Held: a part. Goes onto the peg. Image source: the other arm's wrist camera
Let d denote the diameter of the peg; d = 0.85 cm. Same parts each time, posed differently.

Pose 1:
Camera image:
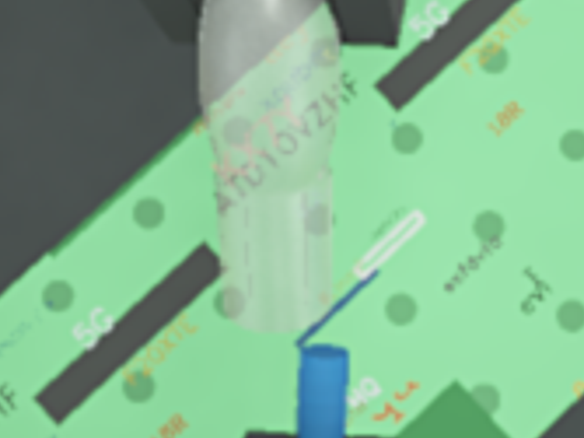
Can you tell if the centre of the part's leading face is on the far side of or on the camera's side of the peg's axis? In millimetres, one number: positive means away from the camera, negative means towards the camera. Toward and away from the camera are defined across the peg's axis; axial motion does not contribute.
-2
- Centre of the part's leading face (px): (278, 303)
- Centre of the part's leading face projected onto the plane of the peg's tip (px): (275, 353)
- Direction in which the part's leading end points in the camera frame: [-0.01, 0.91, 0.41]
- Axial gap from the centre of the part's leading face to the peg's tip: 8 mm

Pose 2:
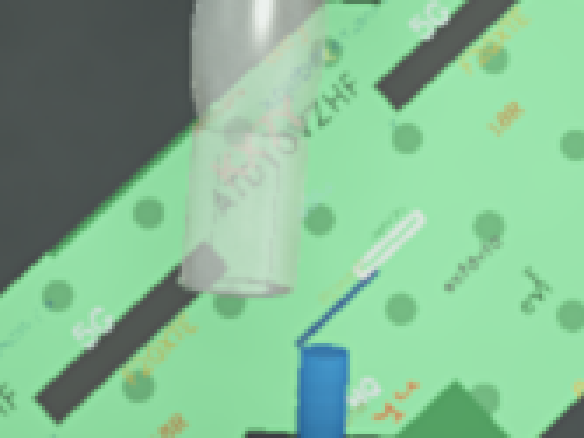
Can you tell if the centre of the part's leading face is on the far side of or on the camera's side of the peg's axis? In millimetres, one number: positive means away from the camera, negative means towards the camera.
-9
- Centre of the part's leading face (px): (238, 287)
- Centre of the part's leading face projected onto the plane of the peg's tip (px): (235, 365)
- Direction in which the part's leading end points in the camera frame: [-0.09, 1.00, 0.01]
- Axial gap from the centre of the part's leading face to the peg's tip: 12 mm

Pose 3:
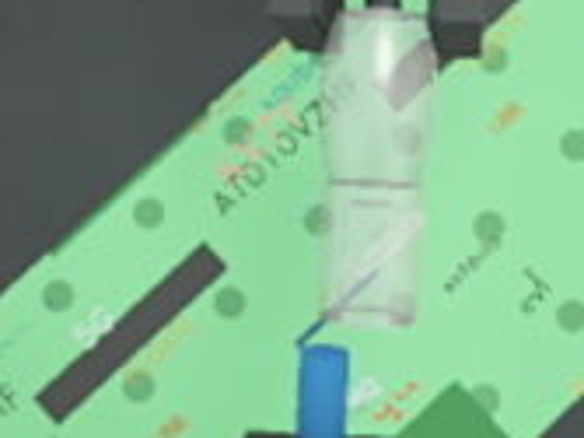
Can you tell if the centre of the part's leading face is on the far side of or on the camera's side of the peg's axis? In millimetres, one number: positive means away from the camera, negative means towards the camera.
7
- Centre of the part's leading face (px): (366, 317)
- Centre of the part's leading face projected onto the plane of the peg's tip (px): (365, 341)
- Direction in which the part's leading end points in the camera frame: [-0.05, 1.00, 0.07]
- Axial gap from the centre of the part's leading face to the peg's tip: 4 mm

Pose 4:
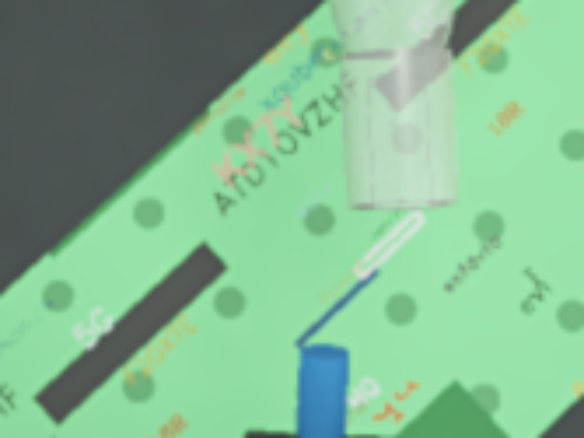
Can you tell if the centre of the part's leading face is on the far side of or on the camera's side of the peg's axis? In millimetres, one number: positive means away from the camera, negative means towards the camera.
-6
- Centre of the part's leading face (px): (402, 205)
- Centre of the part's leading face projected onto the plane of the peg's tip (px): (393, 366)
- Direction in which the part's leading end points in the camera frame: [0.05, 1.00, 0.05]
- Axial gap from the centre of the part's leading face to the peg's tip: 25 mm

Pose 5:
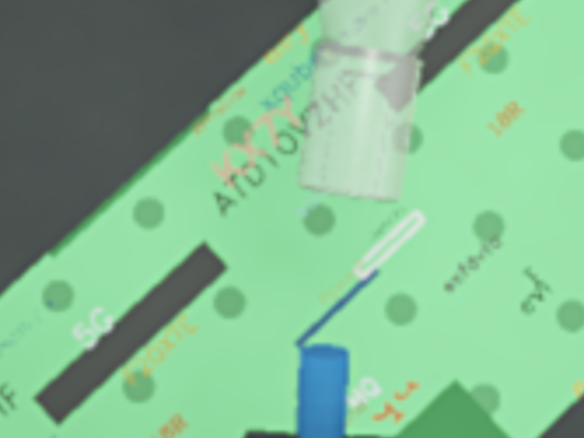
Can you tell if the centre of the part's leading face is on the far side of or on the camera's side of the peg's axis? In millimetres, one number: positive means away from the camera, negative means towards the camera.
3
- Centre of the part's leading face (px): (347, 193)
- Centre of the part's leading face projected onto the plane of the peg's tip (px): (340, 347)
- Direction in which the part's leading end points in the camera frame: [-0.15, 0.99, 0.03]
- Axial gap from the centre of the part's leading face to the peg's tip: 26 mm

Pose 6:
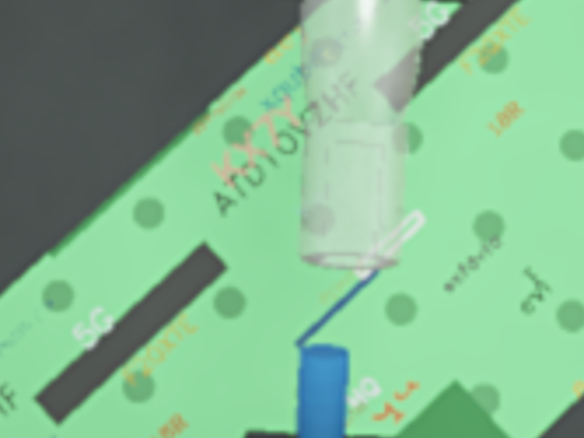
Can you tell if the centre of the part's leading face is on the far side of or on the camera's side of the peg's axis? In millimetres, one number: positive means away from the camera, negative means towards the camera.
4
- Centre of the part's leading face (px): (349, 260)
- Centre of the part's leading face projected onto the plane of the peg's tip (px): (345, 345)
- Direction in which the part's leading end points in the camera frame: [-0.05, 1.00, 0.07]
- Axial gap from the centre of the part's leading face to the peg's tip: 14 mm

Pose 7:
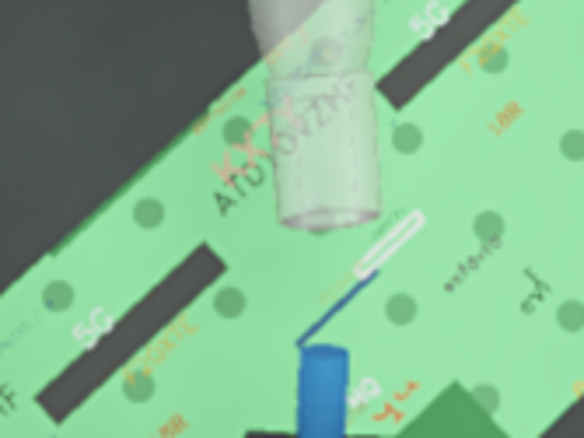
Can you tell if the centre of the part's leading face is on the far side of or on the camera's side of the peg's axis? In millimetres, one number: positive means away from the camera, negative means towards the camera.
0
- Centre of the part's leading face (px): (330, 218)
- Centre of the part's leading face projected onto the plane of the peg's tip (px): (324, 350)
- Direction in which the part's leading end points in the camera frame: [0.07, 0.99, 0.15]
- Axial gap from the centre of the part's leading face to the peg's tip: 22 mm

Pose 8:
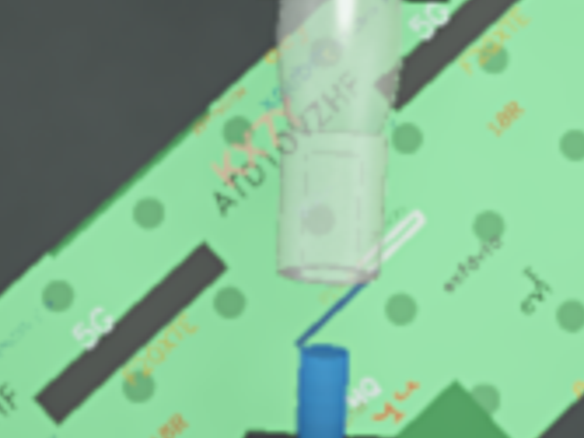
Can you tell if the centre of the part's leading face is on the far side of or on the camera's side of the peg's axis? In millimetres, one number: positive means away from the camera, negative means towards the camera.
0
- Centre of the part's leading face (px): (328, 274)
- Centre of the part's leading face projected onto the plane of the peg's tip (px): (324, 351)
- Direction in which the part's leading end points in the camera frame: [-0.05, 1.00, 0.07]
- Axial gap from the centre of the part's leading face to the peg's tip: 13 mm
